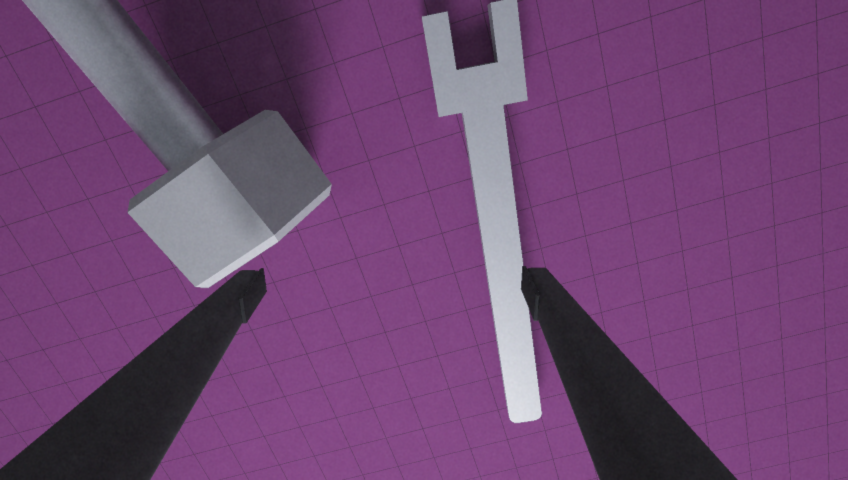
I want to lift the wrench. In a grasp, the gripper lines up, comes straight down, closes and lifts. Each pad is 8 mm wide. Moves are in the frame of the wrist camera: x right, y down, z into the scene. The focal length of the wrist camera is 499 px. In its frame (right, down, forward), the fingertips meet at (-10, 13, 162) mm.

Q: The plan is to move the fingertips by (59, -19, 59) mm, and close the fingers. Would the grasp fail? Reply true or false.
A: false

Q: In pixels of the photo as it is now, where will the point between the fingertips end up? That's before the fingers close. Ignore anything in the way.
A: (533, 224)

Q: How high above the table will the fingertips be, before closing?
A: 7 mm

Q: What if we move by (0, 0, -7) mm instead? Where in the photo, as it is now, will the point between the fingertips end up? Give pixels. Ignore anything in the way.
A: (392, 280)
